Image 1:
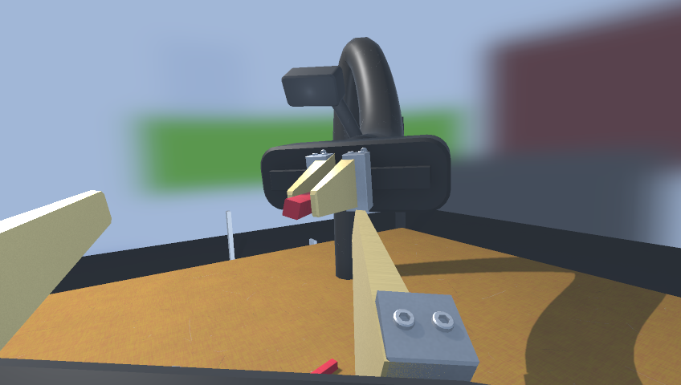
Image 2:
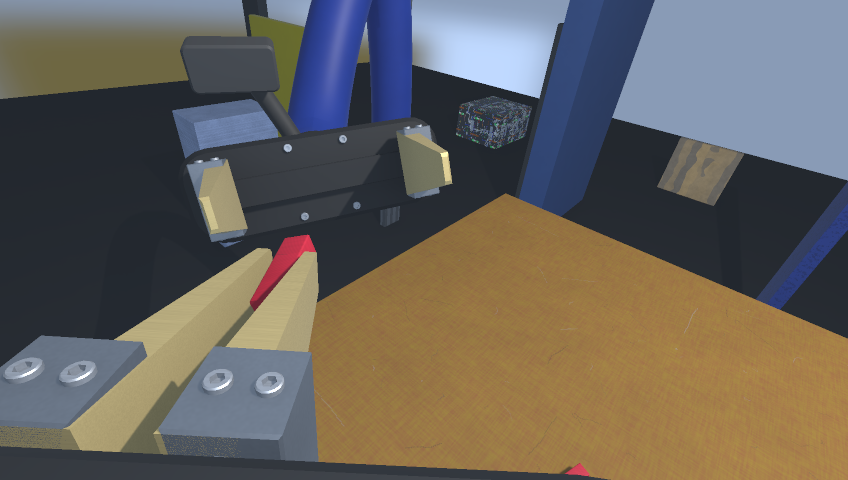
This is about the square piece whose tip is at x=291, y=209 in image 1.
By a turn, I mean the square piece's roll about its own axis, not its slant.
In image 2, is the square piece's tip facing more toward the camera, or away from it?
Away
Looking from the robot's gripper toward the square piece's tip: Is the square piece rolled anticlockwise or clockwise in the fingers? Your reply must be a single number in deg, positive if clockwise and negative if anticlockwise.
-15
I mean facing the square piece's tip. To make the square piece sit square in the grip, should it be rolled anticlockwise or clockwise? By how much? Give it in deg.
Anticlockwise, 15°
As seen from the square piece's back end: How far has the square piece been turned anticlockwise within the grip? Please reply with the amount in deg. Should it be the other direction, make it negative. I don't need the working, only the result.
15
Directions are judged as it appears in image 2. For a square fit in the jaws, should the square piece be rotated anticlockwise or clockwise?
Clockwise
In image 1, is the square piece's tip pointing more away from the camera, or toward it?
Toward
